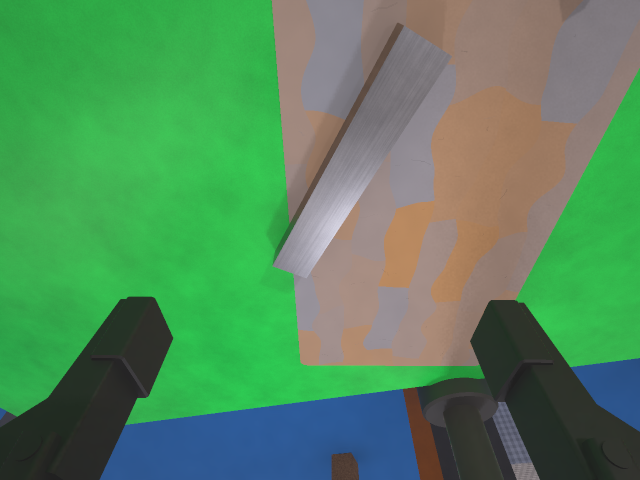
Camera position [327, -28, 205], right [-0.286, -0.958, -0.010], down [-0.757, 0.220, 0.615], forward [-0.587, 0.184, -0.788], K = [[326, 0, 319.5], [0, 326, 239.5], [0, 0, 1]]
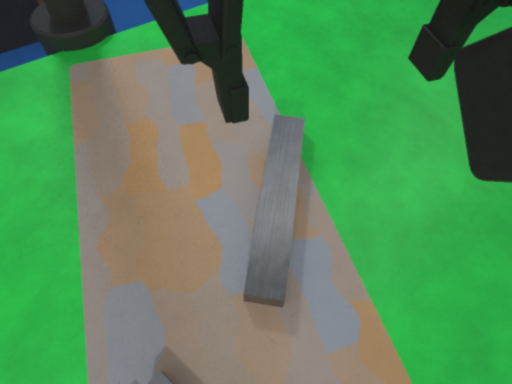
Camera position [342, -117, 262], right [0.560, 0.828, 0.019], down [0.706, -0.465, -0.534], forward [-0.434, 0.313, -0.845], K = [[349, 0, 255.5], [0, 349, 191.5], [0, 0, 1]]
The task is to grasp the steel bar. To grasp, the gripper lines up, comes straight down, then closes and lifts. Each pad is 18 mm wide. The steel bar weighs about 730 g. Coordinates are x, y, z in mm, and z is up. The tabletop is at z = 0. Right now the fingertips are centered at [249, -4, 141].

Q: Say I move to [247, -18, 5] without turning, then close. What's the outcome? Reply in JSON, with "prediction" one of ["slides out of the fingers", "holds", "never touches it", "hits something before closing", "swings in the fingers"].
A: {"prediction": "swings in the fingers"}

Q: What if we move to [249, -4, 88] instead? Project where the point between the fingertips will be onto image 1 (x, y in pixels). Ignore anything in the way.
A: [322, 220]

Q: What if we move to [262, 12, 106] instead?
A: [271, 231]
